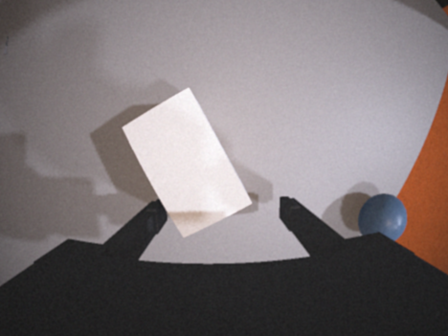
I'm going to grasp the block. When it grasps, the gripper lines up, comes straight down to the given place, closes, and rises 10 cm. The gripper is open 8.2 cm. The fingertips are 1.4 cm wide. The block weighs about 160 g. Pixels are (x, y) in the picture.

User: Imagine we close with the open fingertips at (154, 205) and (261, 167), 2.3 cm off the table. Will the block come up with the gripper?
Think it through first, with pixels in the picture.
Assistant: Way in: clear.
The fingers overlap it by 2.8 cm from their tips.
Width at the pads: 4.8 cm
Once gripped, the pads press on it about 10° from head-on.
Weight: about 160 g
Center of mass: (190, 161), 2.1 cm horizontally from the middle of where it's gripped
The pads can hold that.
Answer: Yes.
